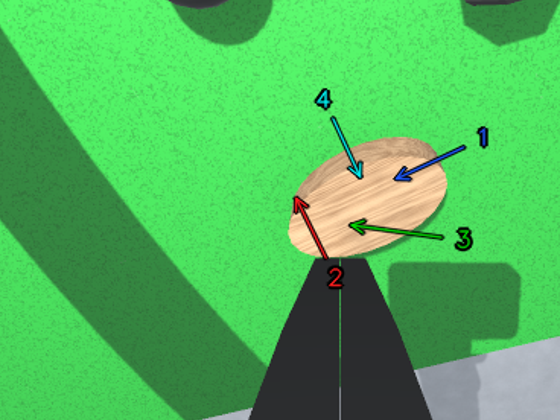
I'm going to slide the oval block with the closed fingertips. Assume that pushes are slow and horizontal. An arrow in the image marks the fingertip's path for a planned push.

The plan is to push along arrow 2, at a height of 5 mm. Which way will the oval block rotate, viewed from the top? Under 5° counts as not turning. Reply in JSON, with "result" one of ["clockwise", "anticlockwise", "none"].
{"result": "clockwise"}

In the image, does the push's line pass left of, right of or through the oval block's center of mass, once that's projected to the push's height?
Left of it

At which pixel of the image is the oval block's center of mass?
(365, 197)

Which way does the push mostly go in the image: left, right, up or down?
up
